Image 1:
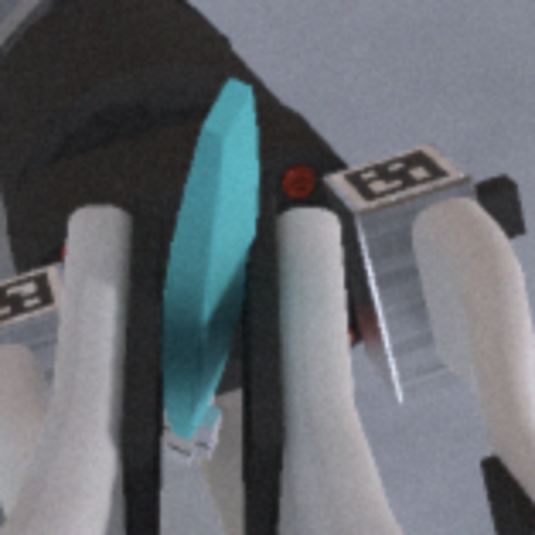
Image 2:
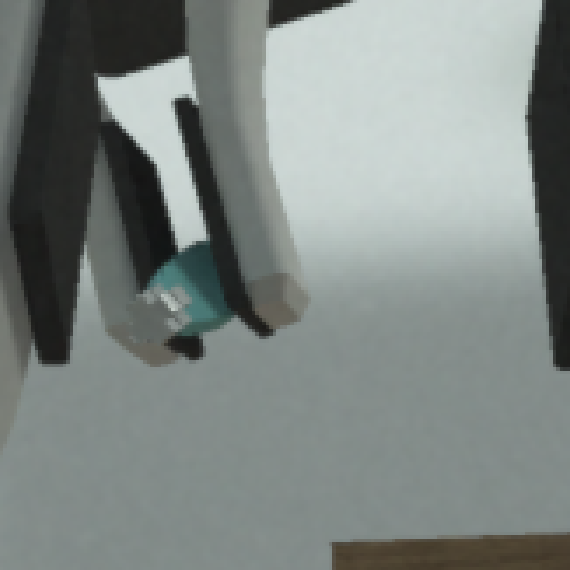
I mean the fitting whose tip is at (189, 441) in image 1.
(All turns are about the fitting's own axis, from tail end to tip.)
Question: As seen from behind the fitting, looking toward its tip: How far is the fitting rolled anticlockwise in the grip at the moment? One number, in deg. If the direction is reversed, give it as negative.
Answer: -24.5

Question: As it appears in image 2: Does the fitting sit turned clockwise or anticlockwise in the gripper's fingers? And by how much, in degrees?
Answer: 24.5° anticlockwise

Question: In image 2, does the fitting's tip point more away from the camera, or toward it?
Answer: toward
